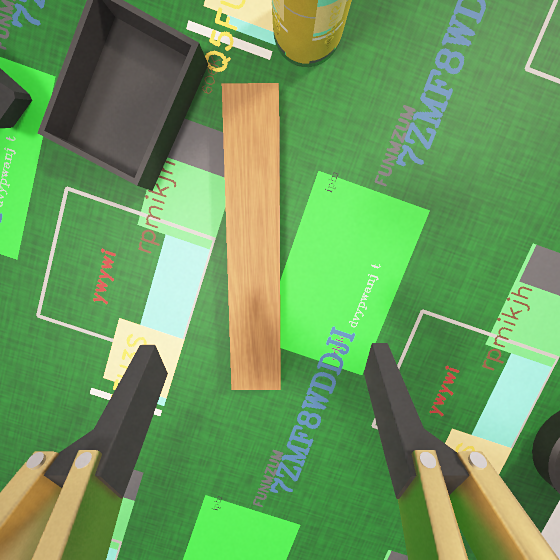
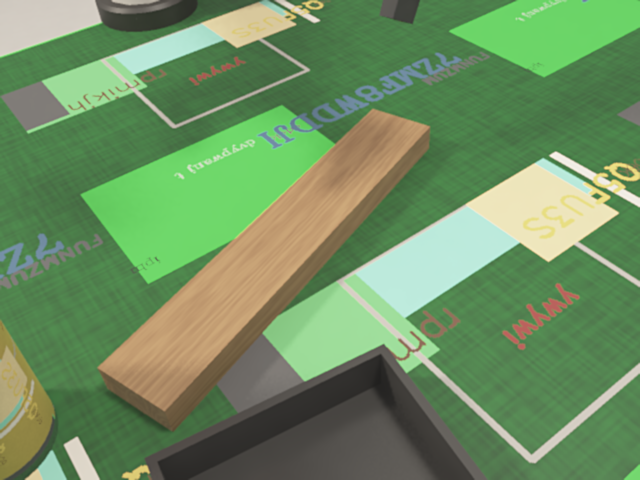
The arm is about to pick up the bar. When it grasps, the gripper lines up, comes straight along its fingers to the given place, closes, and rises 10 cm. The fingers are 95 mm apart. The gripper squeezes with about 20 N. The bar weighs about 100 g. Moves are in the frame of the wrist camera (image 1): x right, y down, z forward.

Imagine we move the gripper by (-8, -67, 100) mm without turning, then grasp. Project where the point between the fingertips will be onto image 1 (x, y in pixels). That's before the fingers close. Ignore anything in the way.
(260, 242)

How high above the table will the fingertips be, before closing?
15 mm

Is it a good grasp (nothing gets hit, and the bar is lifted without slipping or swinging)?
Yes
